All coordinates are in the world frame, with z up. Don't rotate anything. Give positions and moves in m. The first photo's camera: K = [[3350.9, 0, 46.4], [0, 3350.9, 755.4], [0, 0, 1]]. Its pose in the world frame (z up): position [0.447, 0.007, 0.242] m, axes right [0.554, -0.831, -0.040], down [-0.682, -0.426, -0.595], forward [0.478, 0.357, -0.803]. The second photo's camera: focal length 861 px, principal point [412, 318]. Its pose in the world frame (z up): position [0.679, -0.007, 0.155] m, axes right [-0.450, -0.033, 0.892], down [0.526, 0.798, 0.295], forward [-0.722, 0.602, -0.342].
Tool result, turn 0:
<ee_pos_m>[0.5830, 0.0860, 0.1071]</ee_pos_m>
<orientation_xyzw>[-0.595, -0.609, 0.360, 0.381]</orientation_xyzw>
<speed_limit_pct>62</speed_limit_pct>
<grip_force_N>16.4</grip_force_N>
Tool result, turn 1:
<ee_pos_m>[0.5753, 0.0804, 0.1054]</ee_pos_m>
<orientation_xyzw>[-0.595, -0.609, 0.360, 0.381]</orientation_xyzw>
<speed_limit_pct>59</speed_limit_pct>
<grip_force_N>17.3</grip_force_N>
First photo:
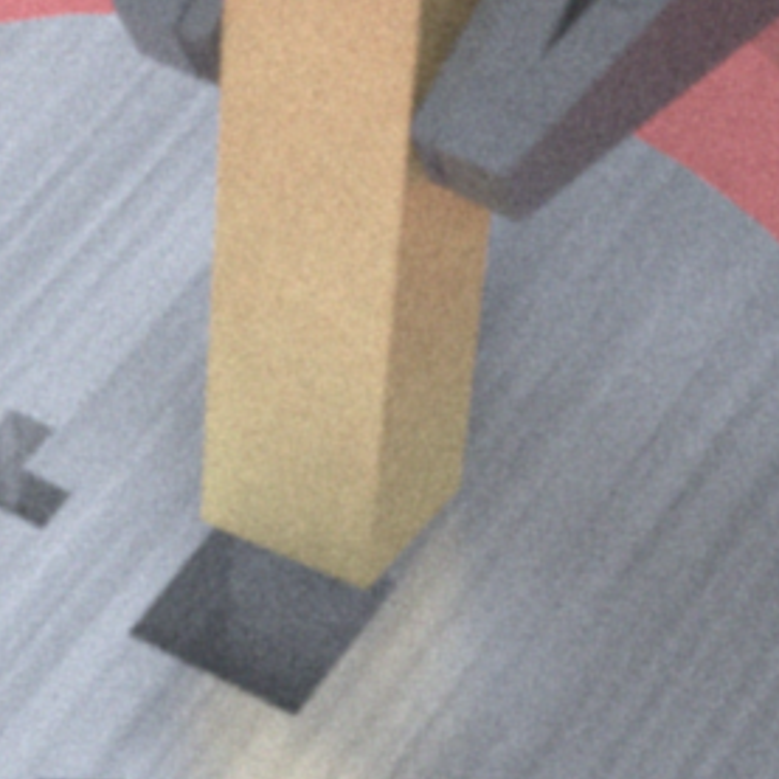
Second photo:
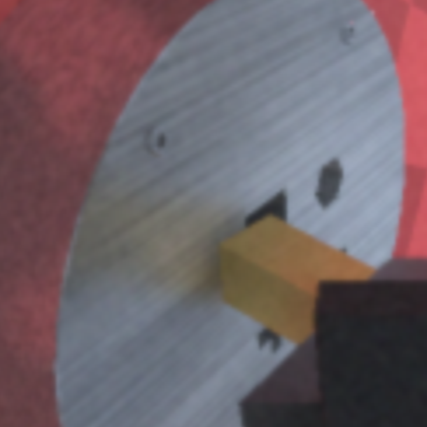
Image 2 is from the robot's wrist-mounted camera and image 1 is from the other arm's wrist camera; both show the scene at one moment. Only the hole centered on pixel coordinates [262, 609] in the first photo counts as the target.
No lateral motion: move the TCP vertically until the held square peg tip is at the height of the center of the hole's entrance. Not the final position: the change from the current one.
[0.0000, 0.0000, -0.0016]
